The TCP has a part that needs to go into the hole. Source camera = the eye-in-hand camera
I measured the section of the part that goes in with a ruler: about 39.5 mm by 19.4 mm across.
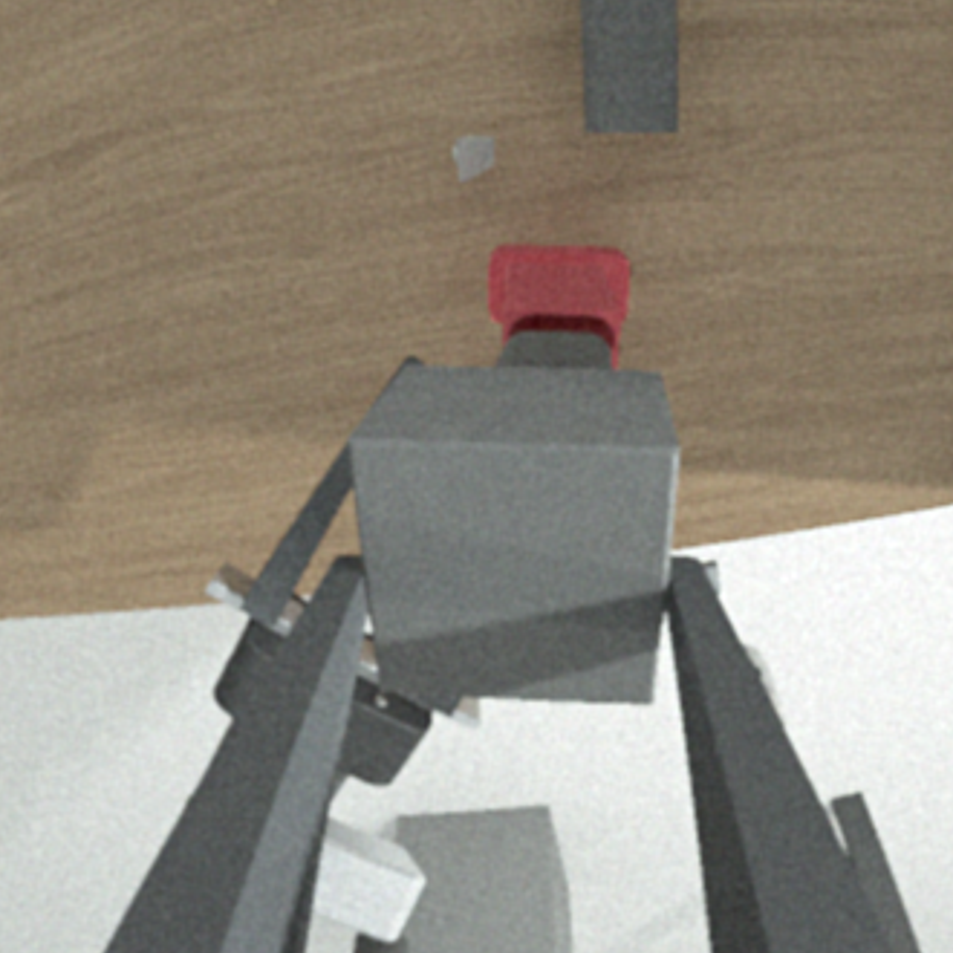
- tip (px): (556, 359)
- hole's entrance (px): (561, 340)
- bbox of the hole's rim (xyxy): [507, 313, 615, 366]
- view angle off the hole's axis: 20 degrees
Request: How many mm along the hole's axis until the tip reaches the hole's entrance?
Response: Hard to tell from this far: probably 6 to 35 mm. A closer look would help.
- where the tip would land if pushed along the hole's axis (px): (554, 343)
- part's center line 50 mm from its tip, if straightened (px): (564, 421)
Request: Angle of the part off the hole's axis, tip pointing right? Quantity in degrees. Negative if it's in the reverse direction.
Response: 5
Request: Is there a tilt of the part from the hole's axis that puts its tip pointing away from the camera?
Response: yes
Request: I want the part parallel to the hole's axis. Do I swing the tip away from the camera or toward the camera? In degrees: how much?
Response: toward, 6 degrees
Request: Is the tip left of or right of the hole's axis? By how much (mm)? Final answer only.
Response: left, 2.8 mm
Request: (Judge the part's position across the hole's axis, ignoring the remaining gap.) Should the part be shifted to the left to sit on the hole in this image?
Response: No
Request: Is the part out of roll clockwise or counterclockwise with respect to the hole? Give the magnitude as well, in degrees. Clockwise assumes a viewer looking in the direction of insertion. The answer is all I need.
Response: counterclockwise, 2 degrees
